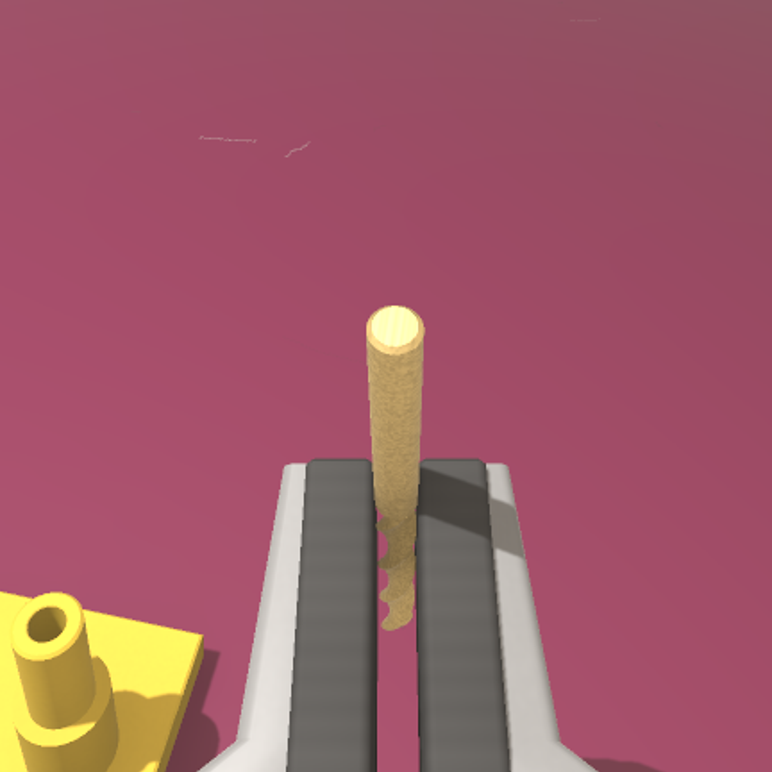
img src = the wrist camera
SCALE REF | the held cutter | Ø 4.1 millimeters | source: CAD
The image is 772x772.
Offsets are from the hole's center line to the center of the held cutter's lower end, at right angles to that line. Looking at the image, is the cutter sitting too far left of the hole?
No
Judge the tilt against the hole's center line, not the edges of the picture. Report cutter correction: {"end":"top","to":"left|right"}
{"end":"top","to":"right"}
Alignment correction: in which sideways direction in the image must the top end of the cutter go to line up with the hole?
Right
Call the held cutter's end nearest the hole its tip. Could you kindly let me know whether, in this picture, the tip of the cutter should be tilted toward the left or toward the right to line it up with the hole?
The tip should be tilted toward the left.
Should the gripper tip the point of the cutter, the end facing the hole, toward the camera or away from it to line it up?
Toward the camera
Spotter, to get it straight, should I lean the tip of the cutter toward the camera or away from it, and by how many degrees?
Toward the camera, 13°
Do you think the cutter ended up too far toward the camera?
Yes
